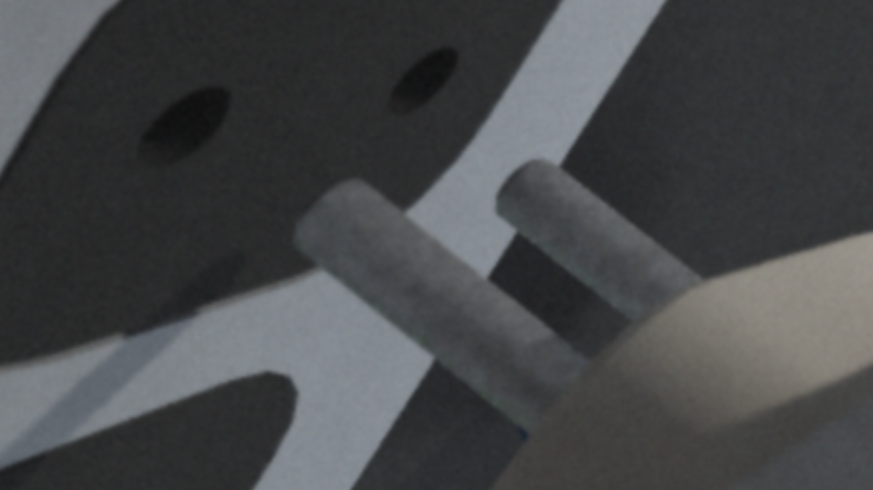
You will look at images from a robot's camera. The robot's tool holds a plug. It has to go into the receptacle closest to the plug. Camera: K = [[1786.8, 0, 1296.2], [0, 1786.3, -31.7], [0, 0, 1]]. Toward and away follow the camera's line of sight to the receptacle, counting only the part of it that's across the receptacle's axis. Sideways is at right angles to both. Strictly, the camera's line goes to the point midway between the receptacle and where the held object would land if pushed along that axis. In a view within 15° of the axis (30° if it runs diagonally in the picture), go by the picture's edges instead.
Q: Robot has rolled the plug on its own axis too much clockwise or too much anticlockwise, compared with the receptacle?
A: clockwise
